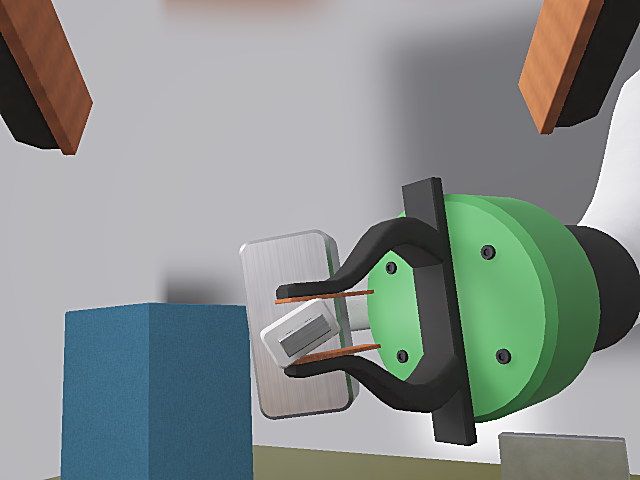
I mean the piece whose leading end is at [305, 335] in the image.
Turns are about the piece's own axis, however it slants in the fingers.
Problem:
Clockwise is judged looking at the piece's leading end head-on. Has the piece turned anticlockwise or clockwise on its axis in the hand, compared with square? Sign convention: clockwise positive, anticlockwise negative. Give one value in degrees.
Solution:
-26
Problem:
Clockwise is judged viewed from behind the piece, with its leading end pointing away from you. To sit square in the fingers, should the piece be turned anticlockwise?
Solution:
yes
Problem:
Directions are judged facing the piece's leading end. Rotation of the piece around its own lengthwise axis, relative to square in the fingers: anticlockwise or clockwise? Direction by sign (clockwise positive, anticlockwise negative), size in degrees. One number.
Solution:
-26
